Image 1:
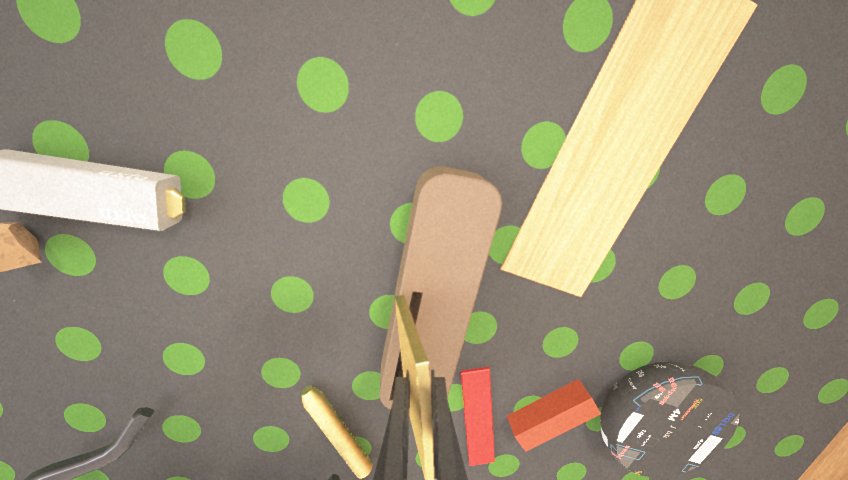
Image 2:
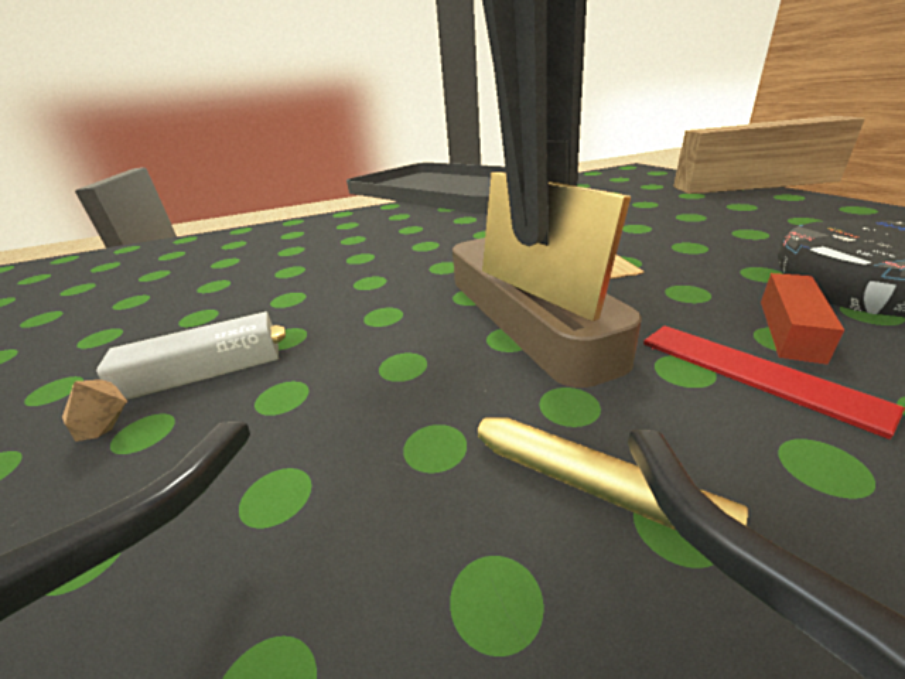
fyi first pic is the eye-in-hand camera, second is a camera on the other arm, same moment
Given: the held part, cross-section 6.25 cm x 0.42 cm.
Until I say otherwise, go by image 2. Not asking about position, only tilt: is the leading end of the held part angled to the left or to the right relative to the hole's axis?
left

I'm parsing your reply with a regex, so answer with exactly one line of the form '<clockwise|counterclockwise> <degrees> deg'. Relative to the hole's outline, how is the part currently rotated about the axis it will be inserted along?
counterclockwise 15.4 deg

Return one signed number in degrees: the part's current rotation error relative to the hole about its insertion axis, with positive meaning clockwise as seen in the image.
-15.4

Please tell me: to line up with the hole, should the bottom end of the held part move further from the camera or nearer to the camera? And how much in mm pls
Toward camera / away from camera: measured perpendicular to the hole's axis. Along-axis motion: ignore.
0 mm

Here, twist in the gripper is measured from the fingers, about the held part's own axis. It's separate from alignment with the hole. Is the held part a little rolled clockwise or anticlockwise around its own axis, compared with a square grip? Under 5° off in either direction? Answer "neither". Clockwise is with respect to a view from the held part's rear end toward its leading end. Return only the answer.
neither

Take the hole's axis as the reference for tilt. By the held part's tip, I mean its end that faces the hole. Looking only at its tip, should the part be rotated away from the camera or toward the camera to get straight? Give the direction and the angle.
Away from the camera, 4.8°

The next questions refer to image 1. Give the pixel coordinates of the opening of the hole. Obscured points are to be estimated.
x=405, y=349

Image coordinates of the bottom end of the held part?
x=405, y=351

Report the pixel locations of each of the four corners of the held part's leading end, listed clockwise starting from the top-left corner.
x=394, y=296, x=404, y=294, x=414, y=399, x=406, y=401

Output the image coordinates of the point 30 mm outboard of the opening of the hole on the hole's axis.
x=407, y=398

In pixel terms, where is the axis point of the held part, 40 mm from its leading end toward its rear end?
x=425, y=423

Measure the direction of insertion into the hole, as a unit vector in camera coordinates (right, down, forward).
[-0.07, -0.35, 0.93]

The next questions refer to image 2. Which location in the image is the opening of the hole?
x=533, y=296

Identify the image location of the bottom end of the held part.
x=533, y=292

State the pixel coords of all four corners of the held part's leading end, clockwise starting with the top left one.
x=482, y=271, x=488, y=270, x=599, y=319, x=592, y=322

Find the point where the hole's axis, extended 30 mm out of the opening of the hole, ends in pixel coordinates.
x=535, y=225

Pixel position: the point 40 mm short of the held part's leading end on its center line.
x=550, y=192

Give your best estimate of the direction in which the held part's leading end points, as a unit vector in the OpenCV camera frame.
[-0.06, 0.88, 0.47]

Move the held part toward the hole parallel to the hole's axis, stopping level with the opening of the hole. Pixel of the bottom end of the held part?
x=533, y=296

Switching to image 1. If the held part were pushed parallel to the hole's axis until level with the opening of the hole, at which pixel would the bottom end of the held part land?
x=405, y=349

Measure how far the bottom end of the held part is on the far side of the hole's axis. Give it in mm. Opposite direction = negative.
0
